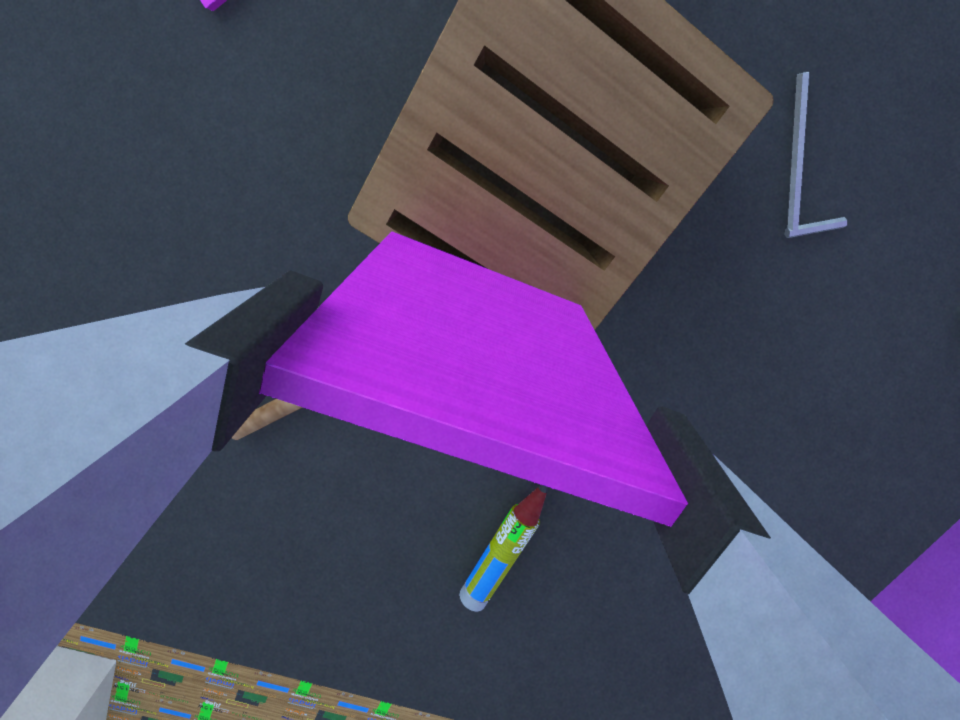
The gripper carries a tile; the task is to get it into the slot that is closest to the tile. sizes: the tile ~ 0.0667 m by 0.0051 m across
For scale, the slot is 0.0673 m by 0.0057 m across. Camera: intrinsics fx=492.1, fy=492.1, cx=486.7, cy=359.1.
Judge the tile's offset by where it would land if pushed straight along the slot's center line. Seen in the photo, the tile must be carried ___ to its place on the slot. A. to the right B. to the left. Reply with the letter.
B
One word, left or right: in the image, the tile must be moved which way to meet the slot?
left
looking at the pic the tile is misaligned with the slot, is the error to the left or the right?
to the right
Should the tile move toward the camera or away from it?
toward
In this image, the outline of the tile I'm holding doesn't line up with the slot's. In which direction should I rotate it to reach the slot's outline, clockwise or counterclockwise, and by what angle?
Clockwise, 11°.
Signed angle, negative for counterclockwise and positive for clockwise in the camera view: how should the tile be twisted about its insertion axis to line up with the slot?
11°
